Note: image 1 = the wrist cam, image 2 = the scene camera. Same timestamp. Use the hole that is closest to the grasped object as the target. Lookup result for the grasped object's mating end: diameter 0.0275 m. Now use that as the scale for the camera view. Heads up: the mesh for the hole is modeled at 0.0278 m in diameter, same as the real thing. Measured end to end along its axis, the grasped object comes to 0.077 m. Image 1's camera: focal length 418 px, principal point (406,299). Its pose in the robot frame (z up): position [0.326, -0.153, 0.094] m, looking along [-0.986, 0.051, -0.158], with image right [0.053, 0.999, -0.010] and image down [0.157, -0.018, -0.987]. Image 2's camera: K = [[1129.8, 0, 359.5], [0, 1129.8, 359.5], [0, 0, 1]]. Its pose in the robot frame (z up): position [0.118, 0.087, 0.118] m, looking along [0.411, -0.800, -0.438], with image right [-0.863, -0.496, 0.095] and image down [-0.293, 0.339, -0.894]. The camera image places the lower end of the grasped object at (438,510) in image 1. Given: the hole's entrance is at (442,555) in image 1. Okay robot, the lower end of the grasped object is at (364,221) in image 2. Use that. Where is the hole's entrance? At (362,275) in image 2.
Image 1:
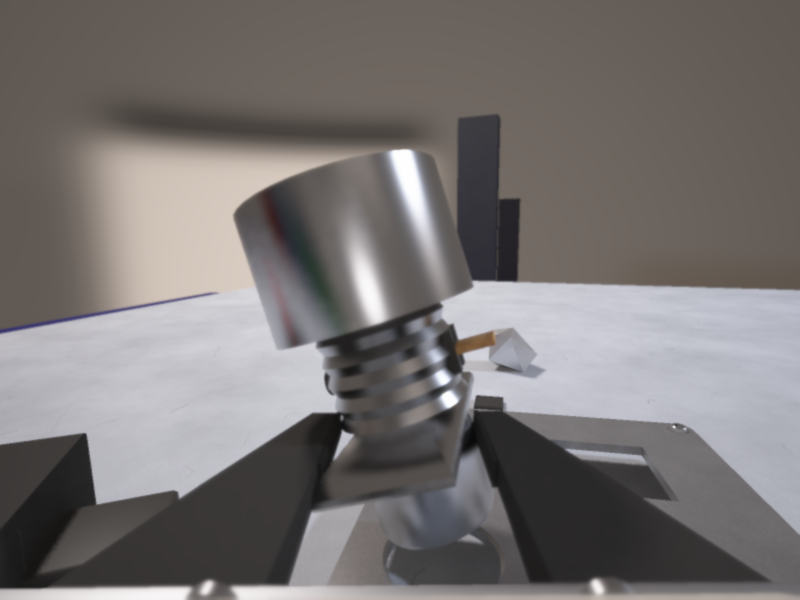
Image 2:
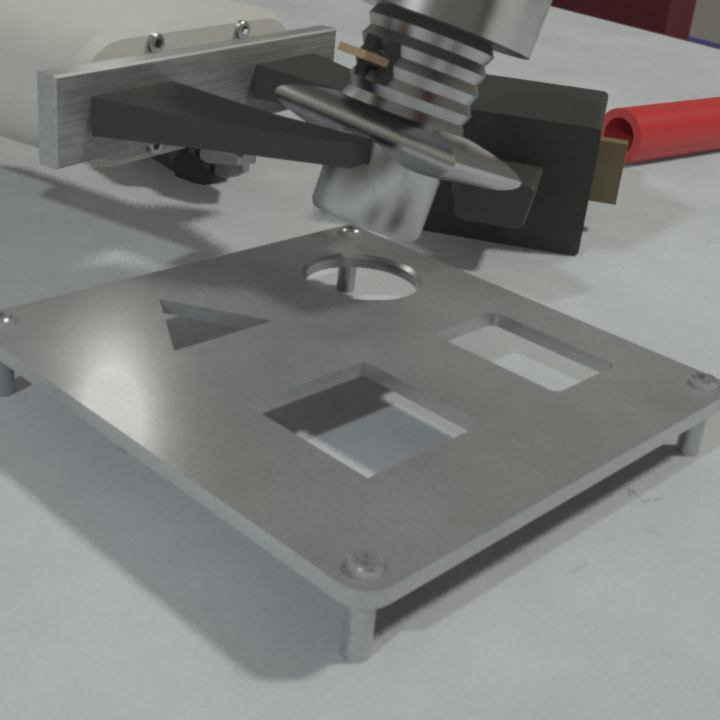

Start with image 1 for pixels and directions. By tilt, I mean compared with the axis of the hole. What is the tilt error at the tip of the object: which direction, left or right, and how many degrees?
Right, 17.5°
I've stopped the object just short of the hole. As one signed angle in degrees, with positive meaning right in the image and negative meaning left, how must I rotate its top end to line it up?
17.5°
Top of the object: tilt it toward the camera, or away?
Toward
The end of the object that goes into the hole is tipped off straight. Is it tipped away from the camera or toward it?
toward
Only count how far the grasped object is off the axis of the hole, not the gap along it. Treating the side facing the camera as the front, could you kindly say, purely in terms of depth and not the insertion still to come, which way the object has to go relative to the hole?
Toward the back
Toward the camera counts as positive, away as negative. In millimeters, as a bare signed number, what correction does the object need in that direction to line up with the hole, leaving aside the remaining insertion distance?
-1.8
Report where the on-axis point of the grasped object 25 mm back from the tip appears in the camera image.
(406,410)
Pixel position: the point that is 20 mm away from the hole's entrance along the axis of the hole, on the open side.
(443,479)
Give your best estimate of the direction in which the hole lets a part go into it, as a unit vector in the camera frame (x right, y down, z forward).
[0.01, 0.99, 0.16]
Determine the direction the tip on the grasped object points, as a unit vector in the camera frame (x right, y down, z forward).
[0.30, 0.95, 0.04]
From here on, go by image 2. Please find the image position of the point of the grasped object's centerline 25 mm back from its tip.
(400,121)
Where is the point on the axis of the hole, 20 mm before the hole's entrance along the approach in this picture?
(370,197)
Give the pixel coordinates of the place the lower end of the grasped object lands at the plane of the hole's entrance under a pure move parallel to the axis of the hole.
(358,272)
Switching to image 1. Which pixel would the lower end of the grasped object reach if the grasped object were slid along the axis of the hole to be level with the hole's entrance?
(438,560)
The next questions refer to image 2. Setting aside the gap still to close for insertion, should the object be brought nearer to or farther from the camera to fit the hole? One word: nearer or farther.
nearer
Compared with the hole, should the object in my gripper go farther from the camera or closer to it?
It should go closer to the camera.
